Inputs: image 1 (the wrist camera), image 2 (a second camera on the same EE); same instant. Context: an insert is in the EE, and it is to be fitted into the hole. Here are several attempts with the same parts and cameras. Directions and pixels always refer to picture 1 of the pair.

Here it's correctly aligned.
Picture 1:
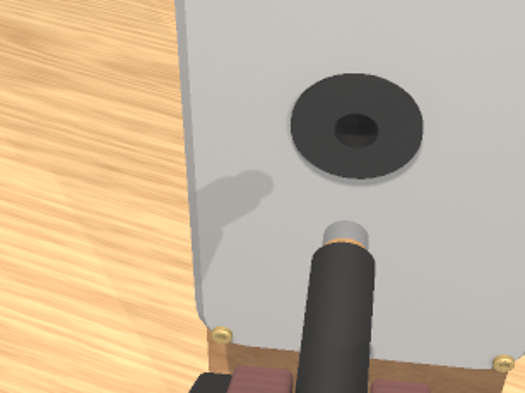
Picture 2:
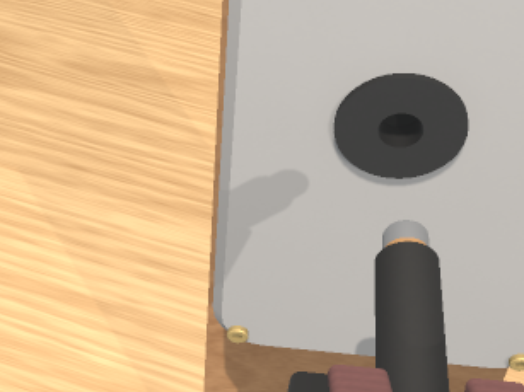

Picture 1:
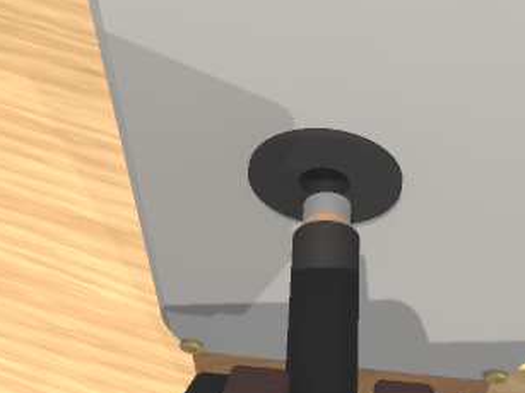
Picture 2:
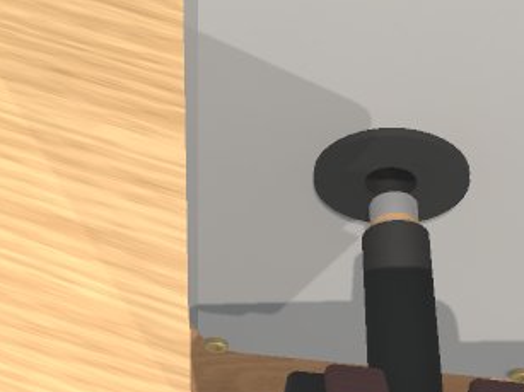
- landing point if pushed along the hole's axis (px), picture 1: (328,191)
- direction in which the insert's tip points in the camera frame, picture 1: [0.03, -0.84, 0.54]
